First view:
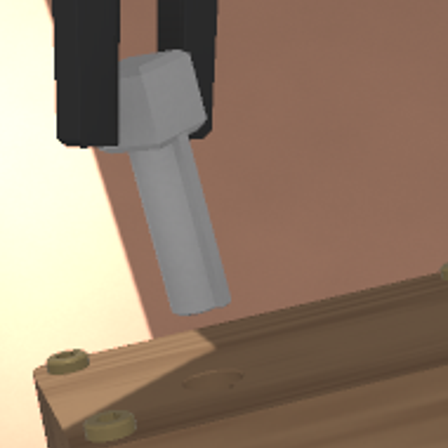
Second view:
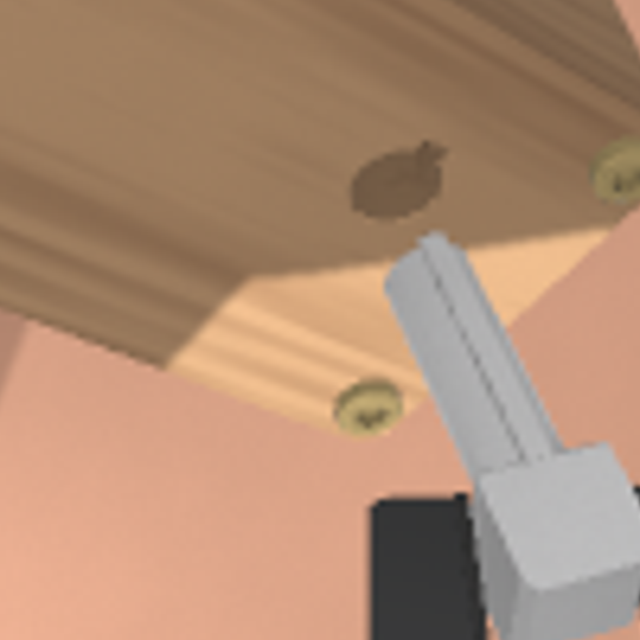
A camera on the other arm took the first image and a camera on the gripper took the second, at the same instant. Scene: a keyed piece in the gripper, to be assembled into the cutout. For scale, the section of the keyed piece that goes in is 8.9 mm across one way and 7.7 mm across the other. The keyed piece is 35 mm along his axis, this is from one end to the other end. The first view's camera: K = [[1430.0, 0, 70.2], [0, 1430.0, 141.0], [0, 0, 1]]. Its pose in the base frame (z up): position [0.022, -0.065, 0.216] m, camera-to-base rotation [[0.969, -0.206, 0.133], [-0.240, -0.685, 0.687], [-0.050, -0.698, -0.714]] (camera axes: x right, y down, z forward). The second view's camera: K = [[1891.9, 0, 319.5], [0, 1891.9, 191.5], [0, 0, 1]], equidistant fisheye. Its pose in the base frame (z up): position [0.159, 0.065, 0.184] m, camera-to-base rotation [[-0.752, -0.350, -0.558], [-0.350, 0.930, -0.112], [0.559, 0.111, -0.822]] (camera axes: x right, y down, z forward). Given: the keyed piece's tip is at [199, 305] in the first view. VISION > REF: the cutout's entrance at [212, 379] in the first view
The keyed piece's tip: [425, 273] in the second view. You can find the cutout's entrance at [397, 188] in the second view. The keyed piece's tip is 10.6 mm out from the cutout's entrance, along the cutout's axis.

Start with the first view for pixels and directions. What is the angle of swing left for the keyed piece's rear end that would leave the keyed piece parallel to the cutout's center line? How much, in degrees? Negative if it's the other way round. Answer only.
-4

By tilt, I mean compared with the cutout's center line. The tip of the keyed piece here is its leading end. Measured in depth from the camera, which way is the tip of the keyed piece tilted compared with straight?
Away from the camera

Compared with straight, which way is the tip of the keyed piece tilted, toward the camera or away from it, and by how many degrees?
Away from the camera, 4°

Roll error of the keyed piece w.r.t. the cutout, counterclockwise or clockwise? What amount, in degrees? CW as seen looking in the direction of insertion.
Counterclockwise, 39°
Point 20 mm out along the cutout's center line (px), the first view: [186, 240]
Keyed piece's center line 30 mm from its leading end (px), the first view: [143, 99]
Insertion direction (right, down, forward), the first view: [0.19, 0.98, 0.10]
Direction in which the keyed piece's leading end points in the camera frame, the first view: [0.27, 0.95, 0.17]
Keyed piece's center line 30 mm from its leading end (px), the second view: [559, 553]
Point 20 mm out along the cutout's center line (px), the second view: [453, 356]
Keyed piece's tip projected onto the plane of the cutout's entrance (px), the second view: [397, 187]
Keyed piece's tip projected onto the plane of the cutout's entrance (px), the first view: [213, 379]
